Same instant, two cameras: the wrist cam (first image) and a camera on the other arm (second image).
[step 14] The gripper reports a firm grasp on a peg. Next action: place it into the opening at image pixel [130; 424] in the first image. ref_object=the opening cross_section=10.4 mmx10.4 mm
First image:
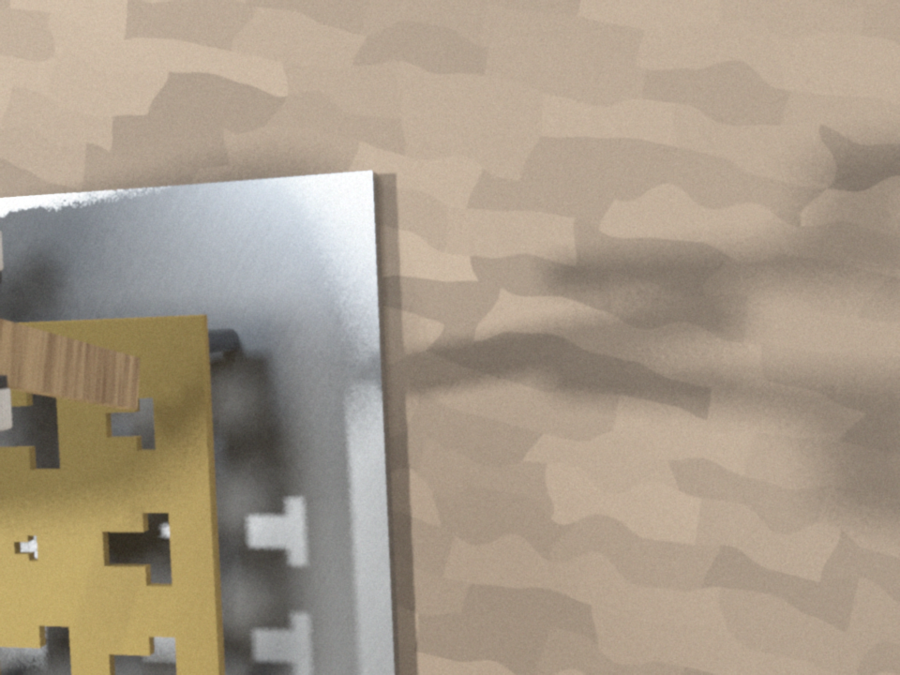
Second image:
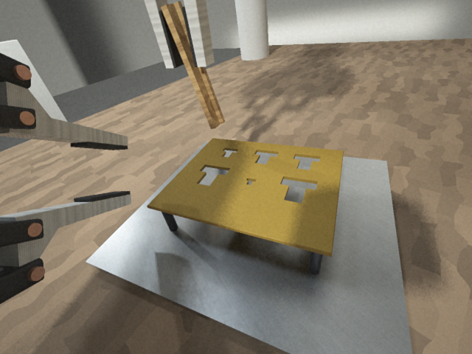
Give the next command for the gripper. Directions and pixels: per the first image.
Tilt the peg's tail end 12° down in the image, pivoting on its tip. Shift the peg 8.0 mm down in the image and 8.2 mm farther from the camera. Then slide it straight in.
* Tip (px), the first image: (115, 384)
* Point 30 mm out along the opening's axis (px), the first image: (32, 448)
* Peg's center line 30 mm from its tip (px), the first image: (3, 359)
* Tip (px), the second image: (216, 125)
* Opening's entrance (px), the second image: (228, 152)
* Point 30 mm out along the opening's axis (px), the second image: (220, 108)
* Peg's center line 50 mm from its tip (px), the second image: (183, 42)
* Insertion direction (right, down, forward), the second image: [0.13, 0.80, 0.59]
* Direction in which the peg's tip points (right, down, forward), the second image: [0.31, 0.81, 0.50]
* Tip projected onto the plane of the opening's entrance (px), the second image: (220, 146)
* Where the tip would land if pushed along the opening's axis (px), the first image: (159, 377)
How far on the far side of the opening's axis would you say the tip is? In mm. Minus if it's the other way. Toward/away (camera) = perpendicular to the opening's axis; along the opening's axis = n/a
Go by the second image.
10.6
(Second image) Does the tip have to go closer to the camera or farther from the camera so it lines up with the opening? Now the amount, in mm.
Closer, 10.6 mm
